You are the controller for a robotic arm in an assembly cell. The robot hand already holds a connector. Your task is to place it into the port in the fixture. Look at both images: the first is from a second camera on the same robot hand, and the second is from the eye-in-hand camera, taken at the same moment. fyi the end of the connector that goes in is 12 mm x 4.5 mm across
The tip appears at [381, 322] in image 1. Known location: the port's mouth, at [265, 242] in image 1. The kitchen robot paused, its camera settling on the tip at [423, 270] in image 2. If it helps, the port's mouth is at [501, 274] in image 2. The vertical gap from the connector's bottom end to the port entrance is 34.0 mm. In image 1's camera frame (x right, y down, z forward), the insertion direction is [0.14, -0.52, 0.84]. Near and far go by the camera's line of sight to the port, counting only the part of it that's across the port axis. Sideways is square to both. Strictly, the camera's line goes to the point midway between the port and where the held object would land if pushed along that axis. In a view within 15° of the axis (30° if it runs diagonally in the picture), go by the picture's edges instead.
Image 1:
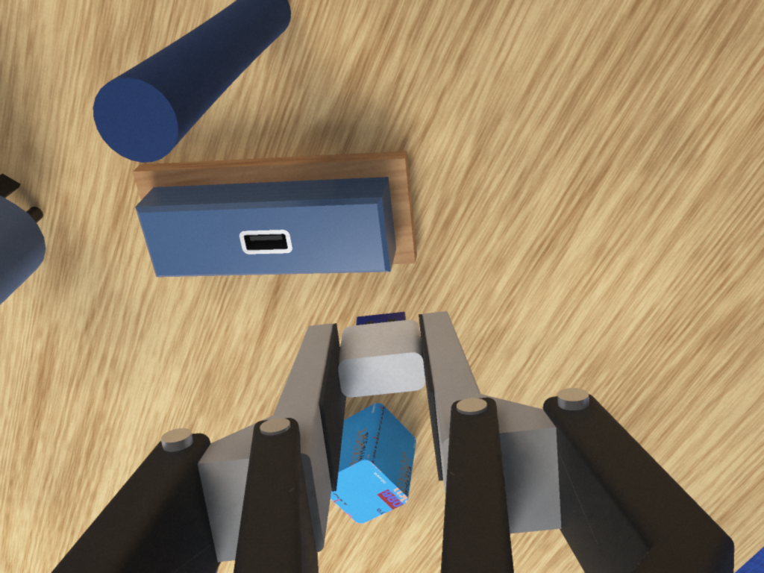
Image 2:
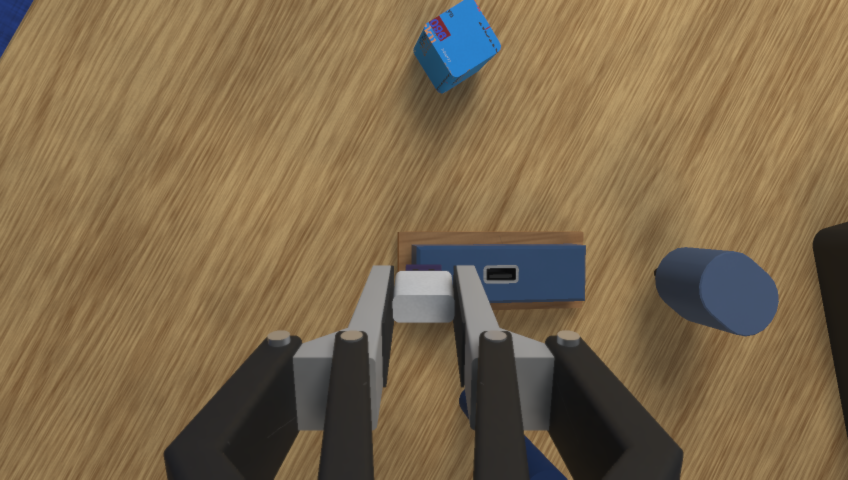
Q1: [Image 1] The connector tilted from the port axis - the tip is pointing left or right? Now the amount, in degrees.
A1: Left, 2°
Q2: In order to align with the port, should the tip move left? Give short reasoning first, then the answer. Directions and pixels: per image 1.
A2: Tip at [381, 322], port at [265, 242]
Gap along the axis ≈ 34.0 mm
Pushed straight in, it lands at [398, 254]
Its miss has a component of 127.7 px right
Scale that way ≈ 3.51 px/mm
Offset = 127.7 / 3.51 = 36.4 mm
=> Yes
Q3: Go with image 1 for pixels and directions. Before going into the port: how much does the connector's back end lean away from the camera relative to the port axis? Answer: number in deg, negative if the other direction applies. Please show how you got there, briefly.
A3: Tip at [381, 322]
30 mm back along its center line: [381, 370]
If it were straight, that would be at [362, 401]
The difference has a component of 32.2 px toward the camera
At about 3.69 px/mm, that's 32.2 / 3.69 = 8.7 mm
Its back end leans asin(8.7 / 30) = 17° that way, so its tip points away from the camera
=> -17
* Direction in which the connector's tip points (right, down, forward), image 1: [0.00, -0.29, 0.96]
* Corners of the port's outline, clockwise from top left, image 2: [486, 268], [515, 267], [515, 280], [486, 280]
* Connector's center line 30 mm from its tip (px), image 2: [423, 305]
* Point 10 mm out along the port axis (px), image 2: [508, 276]
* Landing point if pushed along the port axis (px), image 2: [409, 262]
